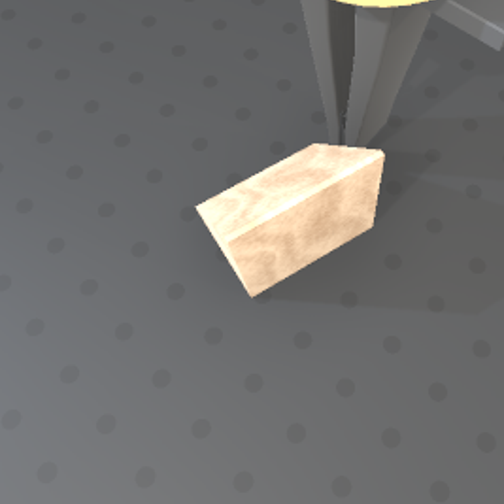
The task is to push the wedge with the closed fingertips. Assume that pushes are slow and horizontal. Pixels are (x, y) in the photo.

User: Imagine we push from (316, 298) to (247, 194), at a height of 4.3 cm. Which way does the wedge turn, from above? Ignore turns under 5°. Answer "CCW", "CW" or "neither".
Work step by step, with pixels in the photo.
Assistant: In the photo, it goes mostly up.
The center of mass is at (289, 210). Projected to the push's height, it's at (284, 170).
The push's line passes left of the center of mass.
Pushing up, left of the center of mass, turns it clockwise.
Answer: CW
